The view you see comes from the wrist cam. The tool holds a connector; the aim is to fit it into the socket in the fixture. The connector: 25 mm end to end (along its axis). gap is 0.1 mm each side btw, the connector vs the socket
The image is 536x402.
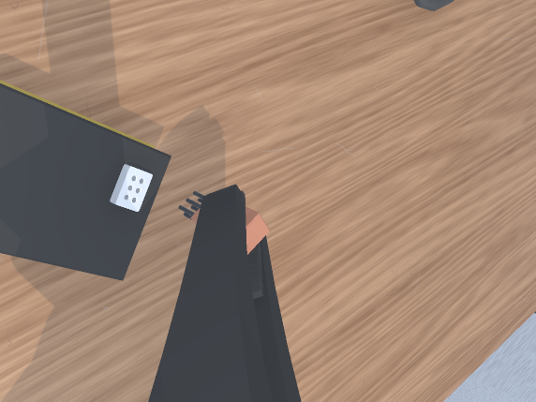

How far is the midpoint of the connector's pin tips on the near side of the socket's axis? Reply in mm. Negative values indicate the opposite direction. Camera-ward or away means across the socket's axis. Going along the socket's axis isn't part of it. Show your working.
Tip at (189, 203), socket at (134, 189)
Gap along the axis ≈ 13.7 mm
Pushed straight in, it lands at (156, 190)
Its miss has a component of 20.4 px to the far side
Scale that way ≈ 3.12 px/mm
Offset = 20.4 / 3.12 = 6.5 mm
=> -6.5

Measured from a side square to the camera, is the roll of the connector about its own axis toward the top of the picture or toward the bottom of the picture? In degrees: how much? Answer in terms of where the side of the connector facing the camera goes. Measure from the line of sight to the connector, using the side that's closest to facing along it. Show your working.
Across its tip, its midline runs from (181, 211) to (198, 195)
Square to the camera, that would run from (184, 214) to (195, 193)
So it's rolled about 22° toward the top of the picture
=> Up, 22°

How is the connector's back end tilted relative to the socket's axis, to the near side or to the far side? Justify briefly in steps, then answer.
Tip at (189, 203)
20 mm back along its center line: (240, 229)
If it were straight, that would be at (245, 225)
The difference has a component of 3.6 px to the near side
At about 3.03 px/mm, that's 3.6 / 3.03 = 1.2 mm
Its back end leans asin(1.2 / 20) = 3° that way, so its tip points to the far side
=> Near side

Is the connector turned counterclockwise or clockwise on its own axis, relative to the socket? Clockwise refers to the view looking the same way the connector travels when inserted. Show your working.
Across its tip, its midline runs from (181, 211) to (198, 195)
Matched to the socket, that would run from (185, 214) to (194, 192)
So it's rolled about 28° clockwise
=> Clockwise

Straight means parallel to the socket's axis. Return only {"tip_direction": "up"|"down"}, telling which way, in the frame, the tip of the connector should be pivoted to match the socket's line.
{"tip_direction": "down"}

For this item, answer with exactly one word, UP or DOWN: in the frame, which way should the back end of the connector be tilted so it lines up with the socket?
UP

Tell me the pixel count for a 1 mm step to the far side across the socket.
3.2

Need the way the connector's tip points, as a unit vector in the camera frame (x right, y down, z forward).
[-0.64, -0.29, 0.71]

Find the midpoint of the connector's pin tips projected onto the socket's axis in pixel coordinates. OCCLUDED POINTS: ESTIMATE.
(167, 203)
